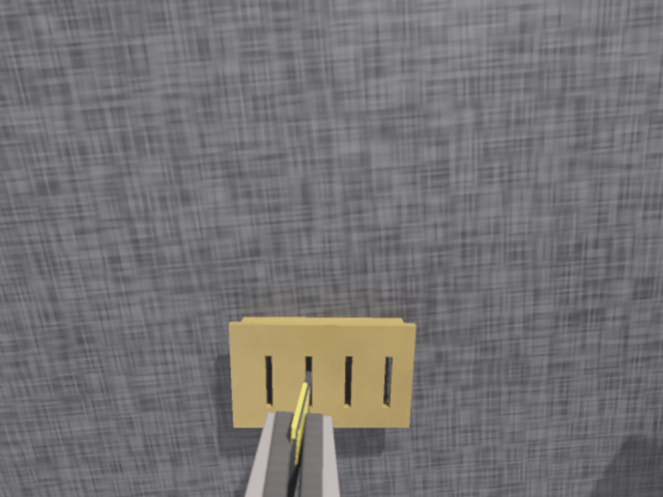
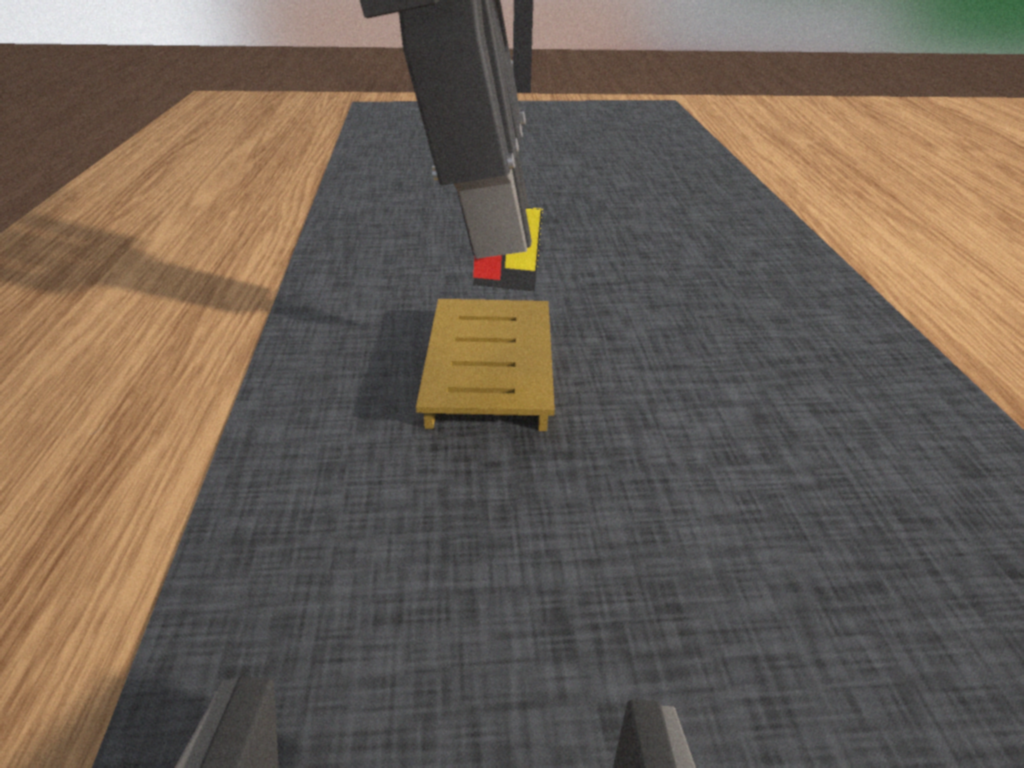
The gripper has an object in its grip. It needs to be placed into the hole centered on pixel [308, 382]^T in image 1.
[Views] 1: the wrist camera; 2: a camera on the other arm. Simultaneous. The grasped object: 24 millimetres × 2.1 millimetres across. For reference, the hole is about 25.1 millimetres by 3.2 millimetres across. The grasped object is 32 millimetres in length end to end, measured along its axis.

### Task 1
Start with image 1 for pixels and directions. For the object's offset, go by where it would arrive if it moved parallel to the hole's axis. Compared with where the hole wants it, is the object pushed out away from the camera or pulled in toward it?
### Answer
Pulled in
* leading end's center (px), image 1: (307, 401)
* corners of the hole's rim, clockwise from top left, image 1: (305, 355), (312, 356), (312, 407), (305, 407)
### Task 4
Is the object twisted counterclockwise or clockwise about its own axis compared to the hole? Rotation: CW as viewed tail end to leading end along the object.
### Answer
clockwise
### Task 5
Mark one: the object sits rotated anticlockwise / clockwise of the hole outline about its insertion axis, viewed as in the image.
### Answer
clockwise
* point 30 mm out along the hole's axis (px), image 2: (484, 273)
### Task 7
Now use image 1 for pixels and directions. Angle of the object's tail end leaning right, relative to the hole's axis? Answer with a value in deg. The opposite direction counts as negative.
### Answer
-5
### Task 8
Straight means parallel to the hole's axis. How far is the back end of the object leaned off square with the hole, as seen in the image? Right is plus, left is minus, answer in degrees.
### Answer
-5°
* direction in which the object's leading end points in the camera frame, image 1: [0.06, -0.16, 0.99]
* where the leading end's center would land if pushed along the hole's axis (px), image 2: (503, 341)
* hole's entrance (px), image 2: (485, 339)
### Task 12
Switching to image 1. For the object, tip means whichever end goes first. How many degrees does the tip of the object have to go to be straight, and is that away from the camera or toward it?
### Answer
3°, toward the camera
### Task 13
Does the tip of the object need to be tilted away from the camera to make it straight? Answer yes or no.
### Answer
no
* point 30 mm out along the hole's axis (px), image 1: (304, 429)
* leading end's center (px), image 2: (504, 287)
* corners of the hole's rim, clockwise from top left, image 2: (454, 337), (516, 338), (515, 342), (454, 341)
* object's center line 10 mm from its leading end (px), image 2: (505, 263)
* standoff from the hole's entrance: 24.5 mm
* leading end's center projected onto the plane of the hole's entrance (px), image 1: (309, 366)
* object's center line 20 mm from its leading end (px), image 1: (298, 437)
